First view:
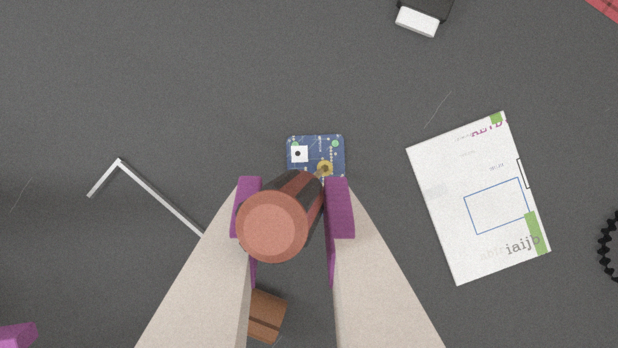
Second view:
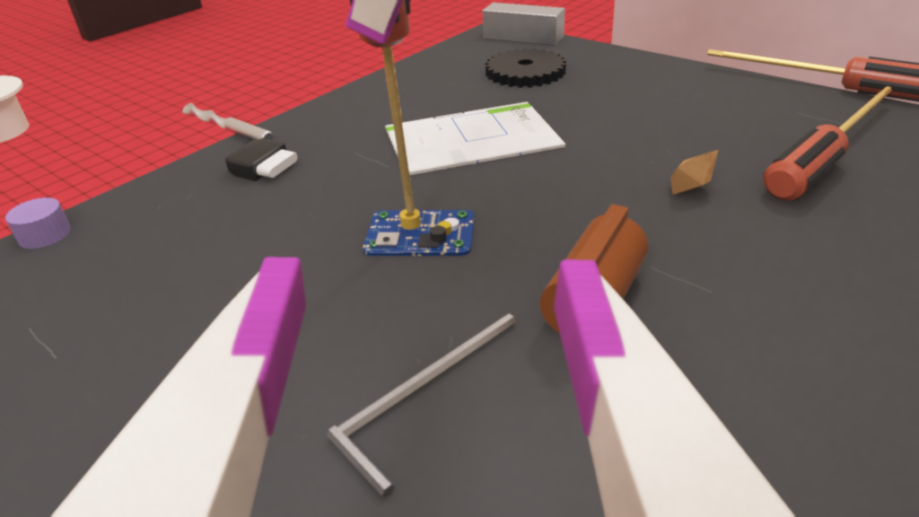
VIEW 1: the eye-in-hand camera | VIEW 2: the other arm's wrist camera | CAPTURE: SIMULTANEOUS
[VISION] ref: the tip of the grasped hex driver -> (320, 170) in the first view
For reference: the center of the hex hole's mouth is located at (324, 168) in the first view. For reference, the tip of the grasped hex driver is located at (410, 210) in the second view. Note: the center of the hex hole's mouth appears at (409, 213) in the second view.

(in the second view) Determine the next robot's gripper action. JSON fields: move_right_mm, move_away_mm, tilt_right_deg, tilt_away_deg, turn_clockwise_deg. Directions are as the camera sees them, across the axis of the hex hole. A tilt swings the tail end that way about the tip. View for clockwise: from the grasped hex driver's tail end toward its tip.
{"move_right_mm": -0.6, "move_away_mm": 2.6, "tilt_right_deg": 1, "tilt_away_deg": 6, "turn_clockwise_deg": -3}
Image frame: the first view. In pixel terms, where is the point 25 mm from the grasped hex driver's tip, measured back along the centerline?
(316, 176)
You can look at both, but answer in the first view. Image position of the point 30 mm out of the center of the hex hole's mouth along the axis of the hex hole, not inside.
(326, 174)
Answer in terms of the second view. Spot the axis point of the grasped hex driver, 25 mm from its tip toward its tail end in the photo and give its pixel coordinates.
(404, 166)
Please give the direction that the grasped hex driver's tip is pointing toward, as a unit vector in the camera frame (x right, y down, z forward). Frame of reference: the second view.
[0.07, 0.73, 0.68]
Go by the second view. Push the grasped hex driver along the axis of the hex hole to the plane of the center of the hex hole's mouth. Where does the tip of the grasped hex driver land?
(411, 216)
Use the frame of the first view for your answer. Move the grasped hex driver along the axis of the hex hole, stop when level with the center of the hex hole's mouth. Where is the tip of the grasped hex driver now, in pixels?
(320, 170)
